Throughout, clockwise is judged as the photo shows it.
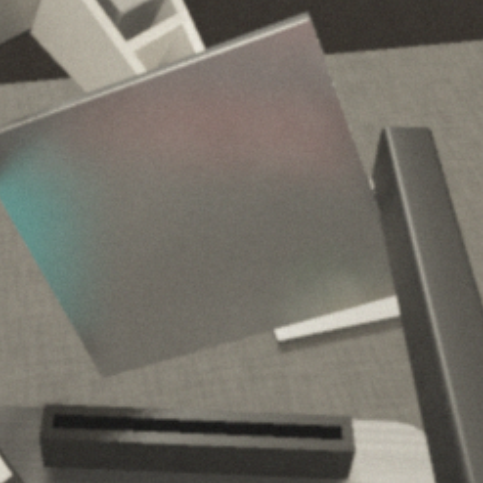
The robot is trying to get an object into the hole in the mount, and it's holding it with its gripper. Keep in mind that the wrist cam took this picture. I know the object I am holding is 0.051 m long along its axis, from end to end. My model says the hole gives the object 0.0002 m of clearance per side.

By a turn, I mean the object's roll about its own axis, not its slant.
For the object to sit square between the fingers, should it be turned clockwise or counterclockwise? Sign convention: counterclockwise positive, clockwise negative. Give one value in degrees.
3
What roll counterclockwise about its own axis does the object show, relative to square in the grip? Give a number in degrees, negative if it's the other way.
-3
